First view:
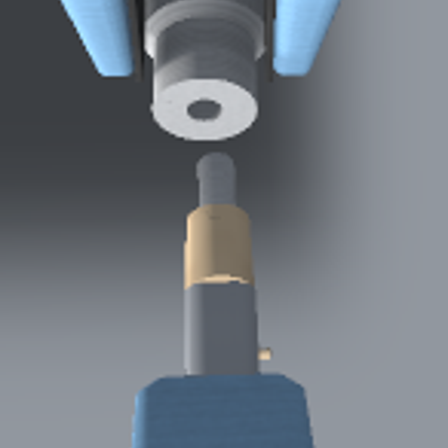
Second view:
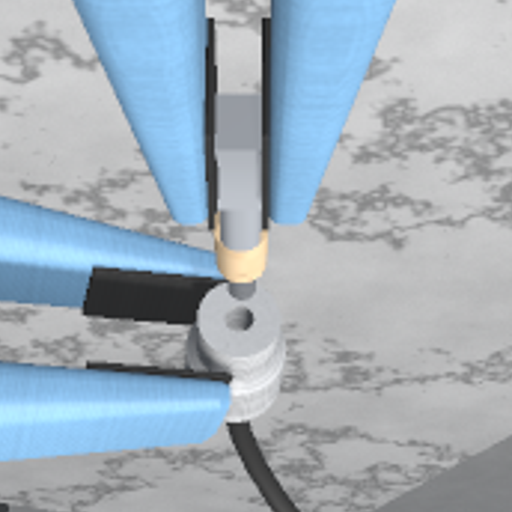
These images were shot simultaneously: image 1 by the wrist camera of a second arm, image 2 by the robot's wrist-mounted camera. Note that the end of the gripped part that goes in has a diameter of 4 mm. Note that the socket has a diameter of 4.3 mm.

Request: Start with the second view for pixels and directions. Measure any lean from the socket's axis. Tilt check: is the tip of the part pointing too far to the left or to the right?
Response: right
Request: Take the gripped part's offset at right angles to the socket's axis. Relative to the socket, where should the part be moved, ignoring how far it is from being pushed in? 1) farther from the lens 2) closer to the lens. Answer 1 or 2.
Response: 2
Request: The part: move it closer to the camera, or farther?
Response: Closer
